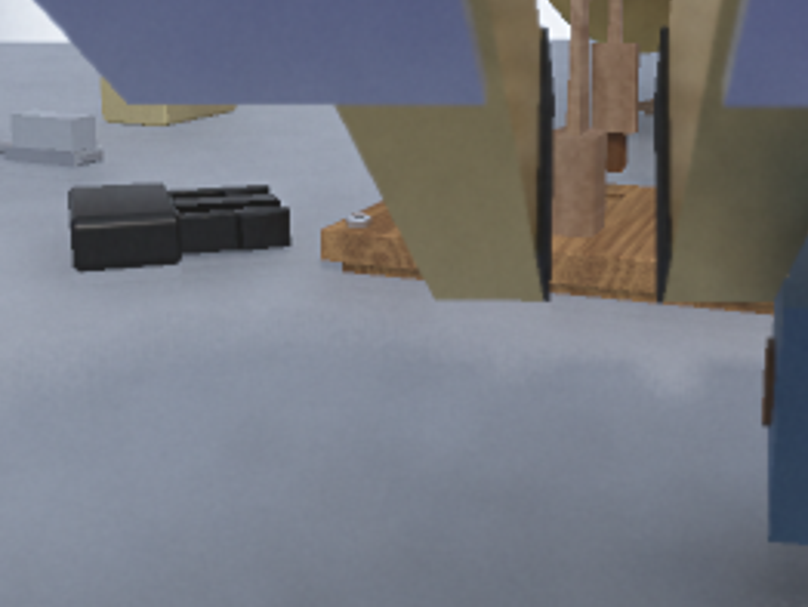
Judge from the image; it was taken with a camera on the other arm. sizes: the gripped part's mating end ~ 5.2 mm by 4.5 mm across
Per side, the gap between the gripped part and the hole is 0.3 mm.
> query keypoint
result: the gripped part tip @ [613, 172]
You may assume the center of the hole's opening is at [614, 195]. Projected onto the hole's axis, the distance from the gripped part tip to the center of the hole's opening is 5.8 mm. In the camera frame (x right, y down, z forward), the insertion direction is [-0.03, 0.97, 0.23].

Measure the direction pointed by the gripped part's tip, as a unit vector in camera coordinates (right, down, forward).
[-0.01, 0.99, 0.10]
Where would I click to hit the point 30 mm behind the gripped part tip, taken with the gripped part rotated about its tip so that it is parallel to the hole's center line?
[618, 34]
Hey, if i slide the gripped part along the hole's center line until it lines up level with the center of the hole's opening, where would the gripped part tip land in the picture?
[613, 198]
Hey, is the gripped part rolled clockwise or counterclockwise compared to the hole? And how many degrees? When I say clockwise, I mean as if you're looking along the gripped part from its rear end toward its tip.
Hard to tell from this view: somewhere between 35 degrees clockwise and 26 degrees counterclockwise. A closer look or another angle would help.
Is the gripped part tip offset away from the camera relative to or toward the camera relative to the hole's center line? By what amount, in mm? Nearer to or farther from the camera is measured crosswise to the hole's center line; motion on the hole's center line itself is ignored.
Unclear from this view: somewhere between 7.0 mm toward and 7.0 mm away. I'd look again from closer, or from another side.
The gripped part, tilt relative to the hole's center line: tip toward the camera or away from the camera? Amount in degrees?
toward, 7 degrees
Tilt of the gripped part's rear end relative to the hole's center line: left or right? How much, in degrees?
left, 1 degree
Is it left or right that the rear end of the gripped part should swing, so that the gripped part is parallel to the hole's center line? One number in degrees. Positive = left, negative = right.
-1
